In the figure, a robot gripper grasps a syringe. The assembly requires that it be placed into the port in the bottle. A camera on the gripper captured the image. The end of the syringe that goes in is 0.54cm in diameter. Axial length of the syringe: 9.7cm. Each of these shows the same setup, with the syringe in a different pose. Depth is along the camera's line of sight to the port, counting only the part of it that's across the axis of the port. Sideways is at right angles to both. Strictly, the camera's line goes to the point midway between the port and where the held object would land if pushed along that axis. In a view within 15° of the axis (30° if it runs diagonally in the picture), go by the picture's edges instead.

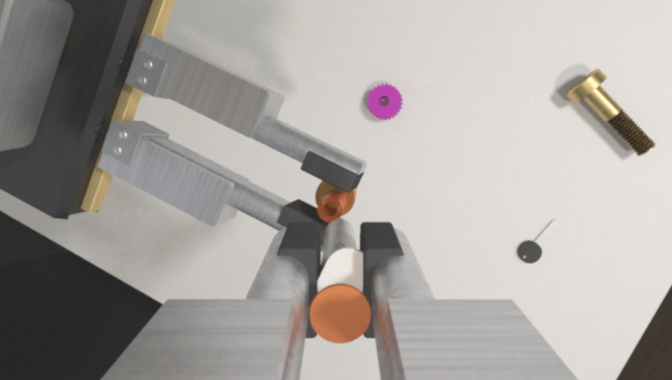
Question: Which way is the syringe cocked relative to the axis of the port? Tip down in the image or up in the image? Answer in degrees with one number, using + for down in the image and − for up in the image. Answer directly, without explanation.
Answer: 2
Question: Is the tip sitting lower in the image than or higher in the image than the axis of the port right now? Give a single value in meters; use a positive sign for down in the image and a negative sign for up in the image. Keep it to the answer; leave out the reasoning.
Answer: 0.0043
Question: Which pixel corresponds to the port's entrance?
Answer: (329, 209)

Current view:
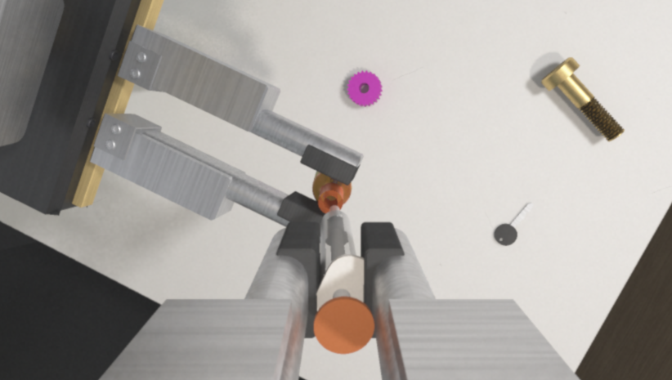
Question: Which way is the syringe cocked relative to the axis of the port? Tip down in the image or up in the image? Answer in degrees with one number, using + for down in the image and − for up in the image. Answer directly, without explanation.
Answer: -1
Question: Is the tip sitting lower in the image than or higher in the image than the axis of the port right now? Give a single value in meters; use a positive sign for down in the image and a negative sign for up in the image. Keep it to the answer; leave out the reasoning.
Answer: 0.0011
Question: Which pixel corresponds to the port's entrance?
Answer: (330, 202)

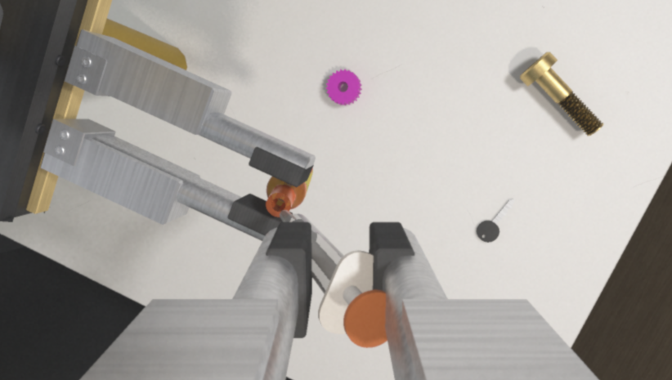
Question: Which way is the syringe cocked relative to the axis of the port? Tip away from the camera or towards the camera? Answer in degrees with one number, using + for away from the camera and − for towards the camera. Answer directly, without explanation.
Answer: 9
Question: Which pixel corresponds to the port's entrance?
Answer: (278, 204)

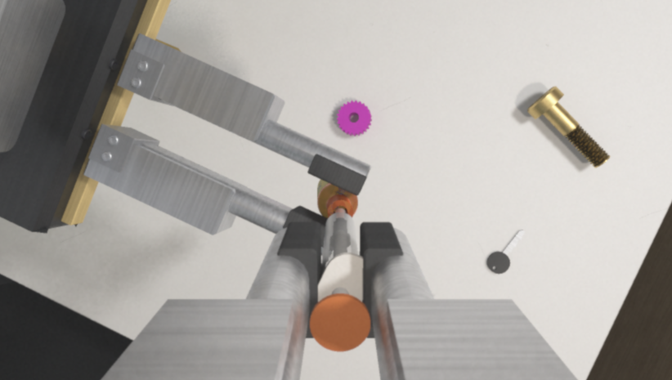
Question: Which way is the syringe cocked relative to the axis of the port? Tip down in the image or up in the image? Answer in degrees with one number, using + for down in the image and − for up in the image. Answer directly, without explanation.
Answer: -5
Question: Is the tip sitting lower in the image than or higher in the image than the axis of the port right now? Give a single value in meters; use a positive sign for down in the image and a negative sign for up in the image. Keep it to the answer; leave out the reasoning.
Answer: 0.0000
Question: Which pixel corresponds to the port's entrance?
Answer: (340, 212)

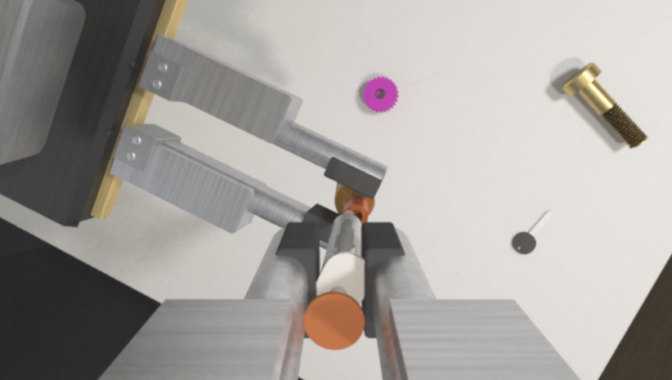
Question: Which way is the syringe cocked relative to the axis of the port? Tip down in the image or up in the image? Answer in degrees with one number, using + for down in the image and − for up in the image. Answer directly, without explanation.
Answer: 0
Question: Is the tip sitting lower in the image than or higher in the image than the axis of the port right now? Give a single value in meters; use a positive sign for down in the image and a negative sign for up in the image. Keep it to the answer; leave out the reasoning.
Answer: -0.0015
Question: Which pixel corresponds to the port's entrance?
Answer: (355, 216)

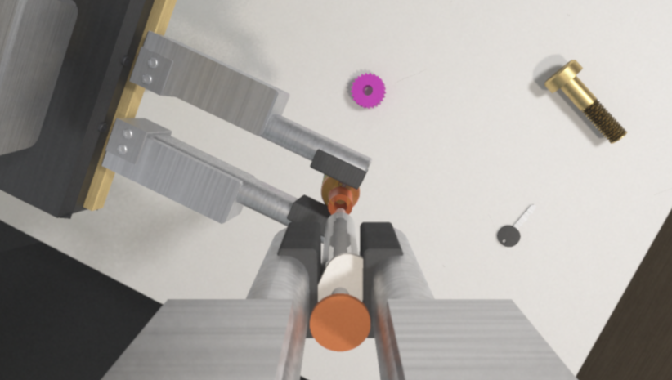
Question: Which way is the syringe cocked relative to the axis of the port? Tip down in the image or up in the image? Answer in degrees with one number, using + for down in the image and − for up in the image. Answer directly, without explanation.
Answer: 0
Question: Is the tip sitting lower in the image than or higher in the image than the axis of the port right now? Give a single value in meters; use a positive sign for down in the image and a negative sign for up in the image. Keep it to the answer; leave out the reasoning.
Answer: 0.0000
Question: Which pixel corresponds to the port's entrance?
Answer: (340, 206)

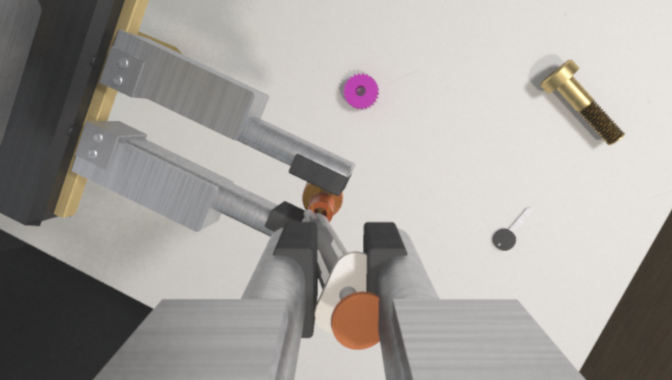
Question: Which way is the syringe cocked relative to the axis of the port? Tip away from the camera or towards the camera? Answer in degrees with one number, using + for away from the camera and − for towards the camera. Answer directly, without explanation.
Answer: 3
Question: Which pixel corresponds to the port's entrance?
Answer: (319, 214)

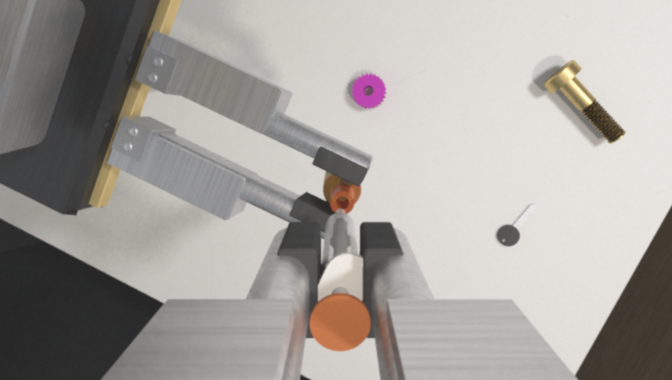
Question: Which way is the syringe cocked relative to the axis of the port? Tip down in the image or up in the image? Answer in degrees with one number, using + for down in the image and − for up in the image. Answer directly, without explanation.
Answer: 0
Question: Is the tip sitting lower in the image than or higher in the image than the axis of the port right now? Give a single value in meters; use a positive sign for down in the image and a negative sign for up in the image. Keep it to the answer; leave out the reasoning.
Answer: 0.0010
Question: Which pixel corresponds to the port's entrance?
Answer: (342, 202)
